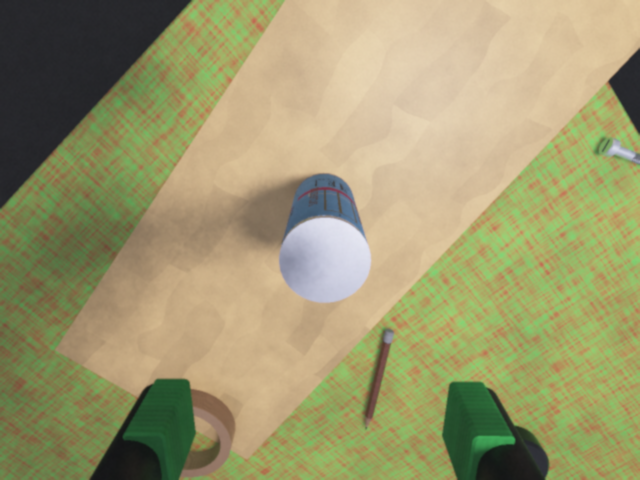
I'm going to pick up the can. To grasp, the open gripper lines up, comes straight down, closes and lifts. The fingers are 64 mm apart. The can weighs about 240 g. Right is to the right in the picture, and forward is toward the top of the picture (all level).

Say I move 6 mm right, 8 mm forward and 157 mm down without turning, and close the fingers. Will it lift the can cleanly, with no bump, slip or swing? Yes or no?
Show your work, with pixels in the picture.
Open fingertips: (277, 210) and (382, 211)
Their height above the table: 112 mm
Way in: clear.
The fingers overlap it by 22 mm from their tips.
They only catch its edge, so the first finger pushes it aside.
Answer: No
